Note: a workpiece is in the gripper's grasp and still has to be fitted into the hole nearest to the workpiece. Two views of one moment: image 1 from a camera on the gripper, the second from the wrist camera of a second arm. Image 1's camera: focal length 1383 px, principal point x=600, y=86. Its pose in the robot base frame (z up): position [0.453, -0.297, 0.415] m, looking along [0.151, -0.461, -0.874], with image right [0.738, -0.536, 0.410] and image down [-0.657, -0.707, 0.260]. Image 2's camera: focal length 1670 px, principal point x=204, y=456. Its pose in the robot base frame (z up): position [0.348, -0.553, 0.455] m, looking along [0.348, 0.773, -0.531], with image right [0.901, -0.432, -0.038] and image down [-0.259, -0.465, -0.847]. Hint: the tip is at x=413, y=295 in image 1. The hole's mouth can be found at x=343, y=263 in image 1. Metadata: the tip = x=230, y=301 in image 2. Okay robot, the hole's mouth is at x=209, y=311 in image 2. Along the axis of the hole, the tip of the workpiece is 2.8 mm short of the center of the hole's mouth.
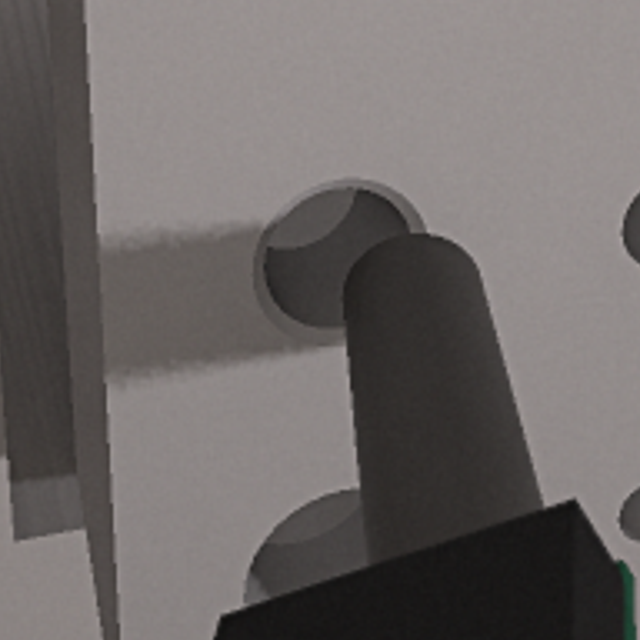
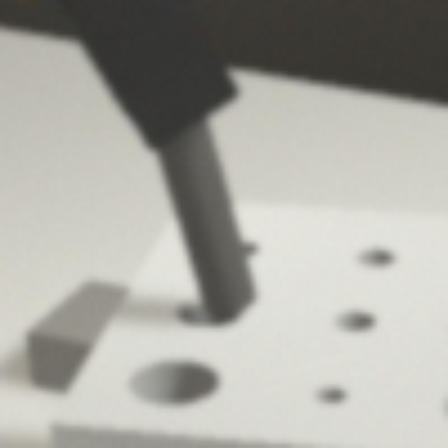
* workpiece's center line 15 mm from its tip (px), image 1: x=439, y=436
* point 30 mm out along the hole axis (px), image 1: x=507, y=510
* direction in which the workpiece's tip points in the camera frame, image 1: [-0.22, -0.38, 0.90]
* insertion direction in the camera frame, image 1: [-0.41, -0.26, 0.87]
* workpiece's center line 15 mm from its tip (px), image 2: x=206, y=218
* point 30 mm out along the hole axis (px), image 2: x=202, y=131
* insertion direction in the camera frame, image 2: [0.04, 0.85, 0.53]
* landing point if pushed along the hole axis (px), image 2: x=231, y=317
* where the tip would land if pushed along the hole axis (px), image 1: x=400, y=278
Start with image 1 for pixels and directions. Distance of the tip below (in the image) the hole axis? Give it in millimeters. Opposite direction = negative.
1.7
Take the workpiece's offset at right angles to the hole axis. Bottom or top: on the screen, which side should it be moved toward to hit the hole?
top
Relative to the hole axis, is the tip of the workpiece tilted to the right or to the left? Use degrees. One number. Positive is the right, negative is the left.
11.6
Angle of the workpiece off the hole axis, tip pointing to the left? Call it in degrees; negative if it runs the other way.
-11.6
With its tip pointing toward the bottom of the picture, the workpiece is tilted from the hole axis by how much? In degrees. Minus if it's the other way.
-5.9
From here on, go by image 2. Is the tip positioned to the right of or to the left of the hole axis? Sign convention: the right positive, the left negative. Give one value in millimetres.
3.3
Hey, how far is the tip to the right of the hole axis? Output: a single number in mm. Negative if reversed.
3.3
